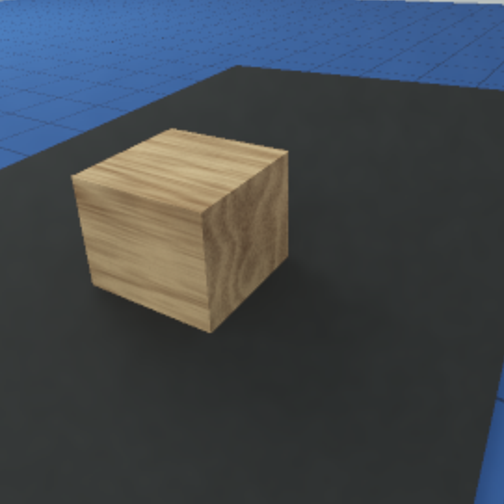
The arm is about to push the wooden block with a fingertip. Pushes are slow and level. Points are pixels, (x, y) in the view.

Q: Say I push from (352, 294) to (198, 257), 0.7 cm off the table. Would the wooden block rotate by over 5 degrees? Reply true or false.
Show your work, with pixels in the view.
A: In the view, it goes mostly left.
The center of mass is at (188, 219). Projected to the push's height, it's at (192, 255).
The push's line passes through the center of mass.
Pushing left, through the center of mass, slides it with almost no turn.
Answer: false
